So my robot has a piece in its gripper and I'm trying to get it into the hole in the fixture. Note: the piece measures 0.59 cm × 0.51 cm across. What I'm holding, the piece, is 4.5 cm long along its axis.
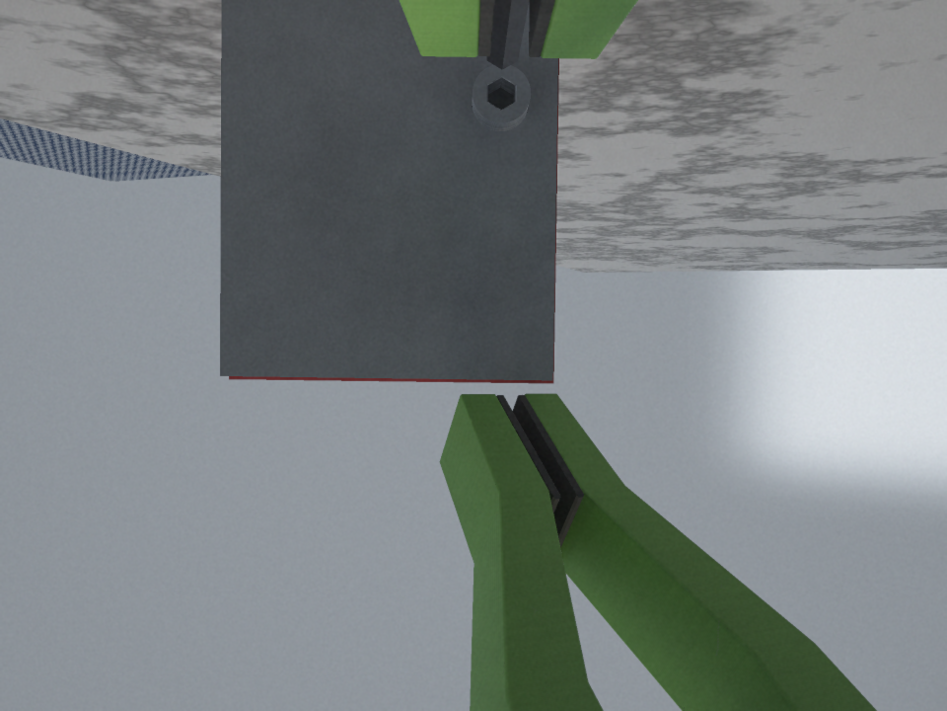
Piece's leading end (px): [502, 52]
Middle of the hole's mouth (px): [501, 93]
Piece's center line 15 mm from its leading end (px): [506, 19]
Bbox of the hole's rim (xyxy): [487, 78, 515, 108]
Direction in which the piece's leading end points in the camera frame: [-0.01, -0.03, 1.00]
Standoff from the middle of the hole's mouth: 25.1 mm
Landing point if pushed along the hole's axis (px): [497, 94]
